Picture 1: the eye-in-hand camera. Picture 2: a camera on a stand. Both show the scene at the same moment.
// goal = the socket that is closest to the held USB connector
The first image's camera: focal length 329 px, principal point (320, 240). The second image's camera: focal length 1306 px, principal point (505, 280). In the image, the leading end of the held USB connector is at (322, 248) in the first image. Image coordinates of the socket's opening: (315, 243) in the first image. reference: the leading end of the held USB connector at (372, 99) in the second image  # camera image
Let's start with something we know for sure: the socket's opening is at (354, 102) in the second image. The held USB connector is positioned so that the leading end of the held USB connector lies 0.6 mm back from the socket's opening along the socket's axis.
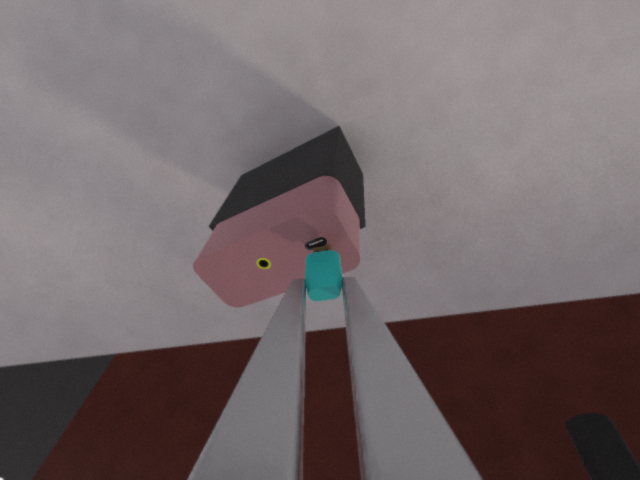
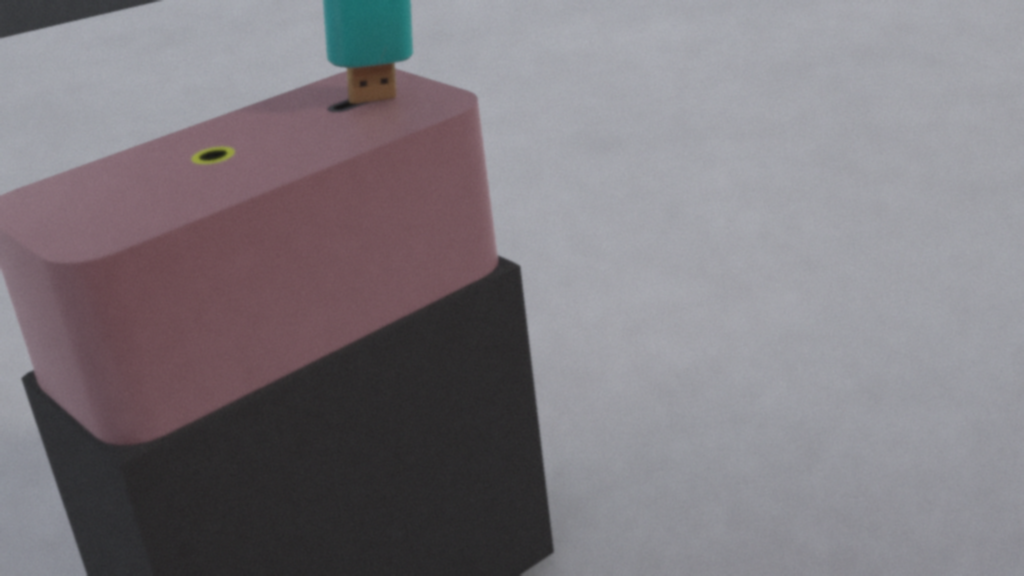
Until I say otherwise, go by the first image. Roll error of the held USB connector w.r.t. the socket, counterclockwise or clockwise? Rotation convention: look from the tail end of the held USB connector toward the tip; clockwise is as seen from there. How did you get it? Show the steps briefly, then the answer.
Across its tip, its midline runs from (313, 249) to (331, 247)
Matched to the socket, that would run from (314, 252) to (330, 244)
So it's rolled about 19° clockwise
Final answer: Clockwise
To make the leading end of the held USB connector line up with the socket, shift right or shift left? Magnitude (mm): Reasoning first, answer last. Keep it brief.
Tip at (322, 248), socket at (315, 243)
Gap along the axis ≈ 0.6 mm
Pushed straight in, it lands at (322, 247)
Its miss has a component of 7.2 px right
Scale that way ≈ 2.31 px/mm
Offset = 7.2 / 2.31 = 3.1 mm
Final answer: 3.1 mm left
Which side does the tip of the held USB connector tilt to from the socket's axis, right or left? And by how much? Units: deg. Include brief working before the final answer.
Tip at (322, 248)
20 mm back along its center line: (323, 279)
If it were straight, that would be at (318, 280)
The difference has a component of 5.2 px right
At about 2.6 px/mm, that's 5.2 / 2.6 = 2.0 mm
Its tail end leans asin(2.0 / 20) = 6° that way, so its tip points left
Final answer: 6° left
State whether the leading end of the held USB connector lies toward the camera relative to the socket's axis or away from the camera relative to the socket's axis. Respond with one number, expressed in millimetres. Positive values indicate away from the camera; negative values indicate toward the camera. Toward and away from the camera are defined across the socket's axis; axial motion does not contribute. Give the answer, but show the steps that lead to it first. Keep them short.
The first image: tip at (322, 248), socket at (315, 243)
The second image: tip at (372, 99), socket at (354, 102)
Let g be the gap along the axis, d the offset away from the first image's camera, and s the offset to the right in the first image
s ≈ 3.1 mm
In the first image it looks 1.5 mm out along the axis: 0.61 g + 0.79 d - 0.01 s = 1.5
In the second image it looks 0.0 mm out along the axis: 0.94 g - 0.33 d - 0.02 s = 0.0
Solving: g = 0.6 mm, d = 1.5 mm
Final answer: +1.5
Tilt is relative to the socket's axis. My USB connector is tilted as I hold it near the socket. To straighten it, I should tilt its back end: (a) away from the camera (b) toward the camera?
a
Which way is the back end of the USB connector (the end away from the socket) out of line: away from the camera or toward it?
Toward it
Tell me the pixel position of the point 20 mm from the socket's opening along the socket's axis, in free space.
(310, 275)
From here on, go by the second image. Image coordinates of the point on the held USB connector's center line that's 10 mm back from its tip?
(369, 41)
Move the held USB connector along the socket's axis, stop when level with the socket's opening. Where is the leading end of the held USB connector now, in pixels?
(373, 102)
